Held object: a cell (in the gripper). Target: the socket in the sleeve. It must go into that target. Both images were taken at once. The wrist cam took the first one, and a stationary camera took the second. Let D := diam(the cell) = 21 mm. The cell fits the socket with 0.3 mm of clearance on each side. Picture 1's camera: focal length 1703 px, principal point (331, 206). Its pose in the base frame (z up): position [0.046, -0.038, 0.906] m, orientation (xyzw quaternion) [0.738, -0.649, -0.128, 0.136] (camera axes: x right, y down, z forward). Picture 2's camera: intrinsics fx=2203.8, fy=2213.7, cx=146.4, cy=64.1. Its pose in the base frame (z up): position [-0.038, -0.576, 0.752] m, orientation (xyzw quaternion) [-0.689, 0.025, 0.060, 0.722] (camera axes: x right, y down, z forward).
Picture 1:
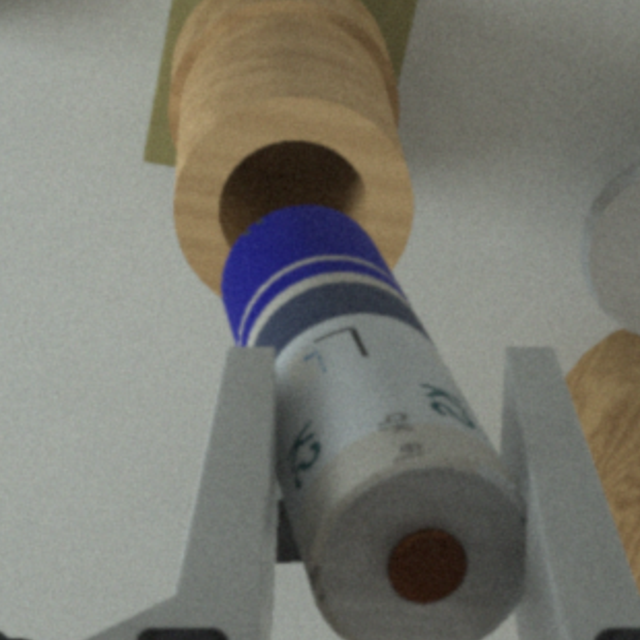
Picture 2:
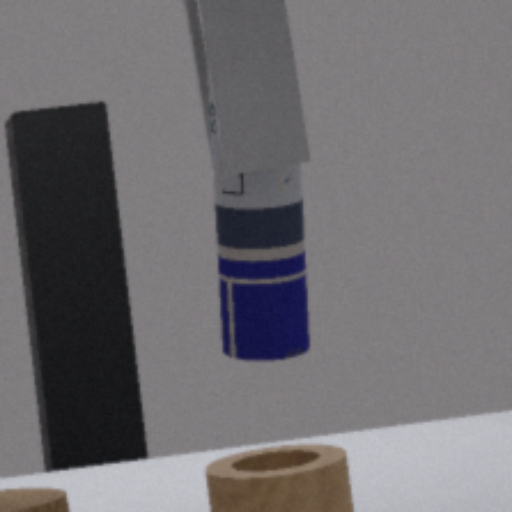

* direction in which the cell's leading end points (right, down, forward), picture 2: [0.06, 0.99, 0.13]

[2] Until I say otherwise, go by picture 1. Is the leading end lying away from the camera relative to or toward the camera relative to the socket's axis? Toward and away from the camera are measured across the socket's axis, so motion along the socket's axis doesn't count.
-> toward

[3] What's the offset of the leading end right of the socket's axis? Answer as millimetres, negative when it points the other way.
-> 0.2

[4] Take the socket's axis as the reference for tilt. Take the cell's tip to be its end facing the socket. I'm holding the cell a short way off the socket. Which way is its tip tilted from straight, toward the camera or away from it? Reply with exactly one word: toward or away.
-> away

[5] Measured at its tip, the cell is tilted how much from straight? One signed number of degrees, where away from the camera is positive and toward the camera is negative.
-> +3°
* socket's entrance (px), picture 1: (294, 211)
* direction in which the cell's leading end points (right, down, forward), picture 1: [-0.17, -0.32, 0.93]
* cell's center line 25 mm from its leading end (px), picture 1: (336, 360)

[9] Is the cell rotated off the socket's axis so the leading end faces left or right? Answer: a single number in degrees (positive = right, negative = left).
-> -7

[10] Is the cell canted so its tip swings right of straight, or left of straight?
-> Left
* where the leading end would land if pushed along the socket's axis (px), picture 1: (294, 203)

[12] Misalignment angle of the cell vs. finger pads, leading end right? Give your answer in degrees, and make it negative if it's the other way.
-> -10
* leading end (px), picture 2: (266, 350)
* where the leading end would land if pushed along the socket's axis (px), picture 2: (280, 460)
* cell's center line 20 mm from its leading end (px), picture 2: (262, 268)
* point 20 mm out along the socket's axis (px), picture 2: (265, 378)
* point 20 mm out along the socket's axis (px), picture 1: (299, 269)
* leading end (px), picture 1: (302, 282)
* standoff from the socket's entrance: 26.6 mm
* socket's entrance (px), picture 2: (275, 460)
